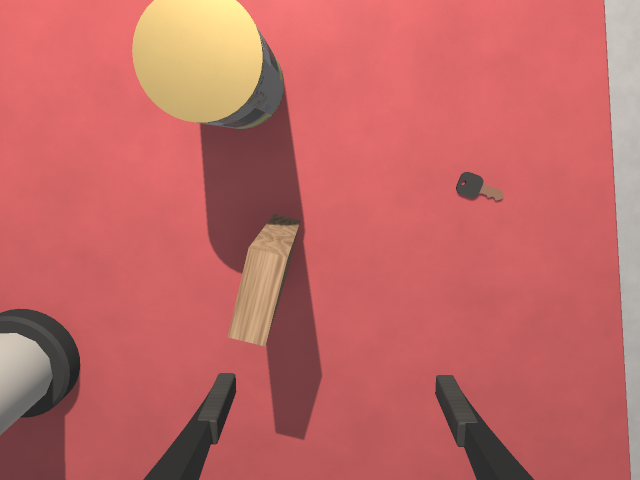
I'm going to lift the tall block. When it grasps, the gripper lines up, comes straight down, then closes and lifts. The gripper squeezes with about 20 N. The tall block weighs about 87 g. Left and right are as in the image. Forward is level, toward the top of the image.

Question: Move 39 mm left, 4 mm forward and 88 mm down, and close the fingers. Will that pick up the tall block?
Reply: No

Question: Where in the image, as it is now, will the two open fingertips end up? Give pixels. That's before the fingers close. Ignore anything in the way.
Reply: [194, 295] and [327, 296]

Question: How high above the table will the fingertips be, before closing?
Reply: 127 mm
